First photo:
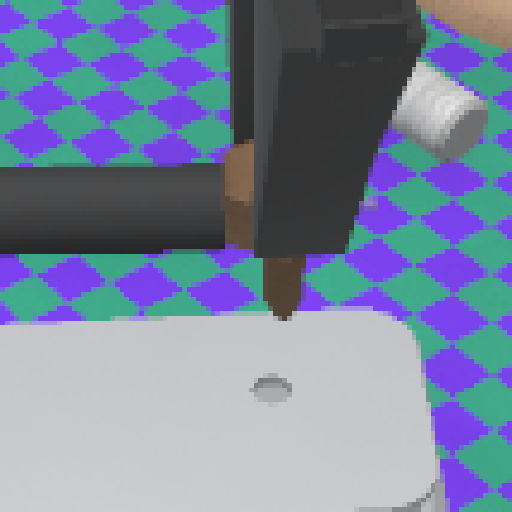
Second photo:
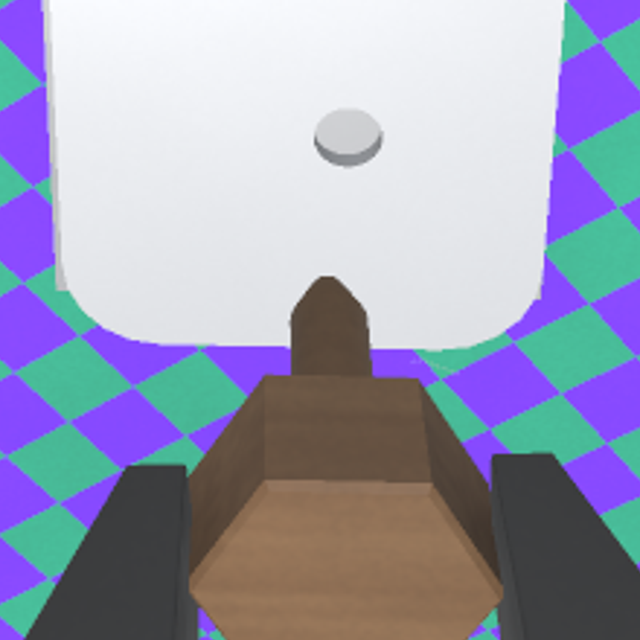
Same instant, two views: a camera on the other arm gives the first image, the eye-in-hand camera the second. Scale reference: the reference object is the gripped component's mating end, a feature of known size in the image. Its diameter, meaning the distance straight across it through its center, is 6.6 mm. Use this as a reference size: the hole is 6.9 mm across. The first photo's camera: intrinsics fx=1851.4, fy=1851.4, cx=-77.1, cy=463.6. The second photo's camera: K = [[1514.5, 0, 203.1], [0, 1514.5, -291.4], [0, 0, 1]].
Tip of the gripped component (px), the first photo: (283, 314)
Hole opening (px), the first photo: (271, 389)
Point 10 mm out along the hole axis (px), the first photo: (272, 347)
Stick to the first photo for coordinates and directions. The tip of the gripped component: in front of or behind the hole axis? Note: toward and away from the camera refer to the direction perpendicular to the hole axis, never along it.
In front
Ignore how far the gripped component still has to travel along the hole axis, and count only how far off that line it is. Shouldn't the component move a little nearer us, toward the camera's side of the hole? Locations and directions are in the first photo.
No
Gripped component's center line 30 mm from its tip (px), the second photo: (344, 593)
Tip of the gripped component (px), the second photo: (327, 289)
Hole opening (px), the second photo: (348, 137)
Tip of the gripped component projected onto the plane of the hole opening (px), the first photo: (280, 400)
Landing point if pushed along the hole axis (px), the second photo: (318, 148)
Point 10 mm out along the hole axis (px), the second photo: (353, 202)
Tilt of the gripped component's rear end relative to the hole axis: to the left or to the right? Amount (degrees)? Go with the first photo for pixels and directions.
0°
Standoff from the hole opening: 20.3 mm
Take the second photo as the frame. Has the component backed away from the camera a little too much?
Yes
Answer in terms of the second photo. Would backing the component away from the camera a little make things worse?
Yes
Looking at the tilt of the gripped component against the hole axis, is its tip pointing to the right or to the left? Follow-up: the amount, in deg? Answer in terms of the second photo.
0°
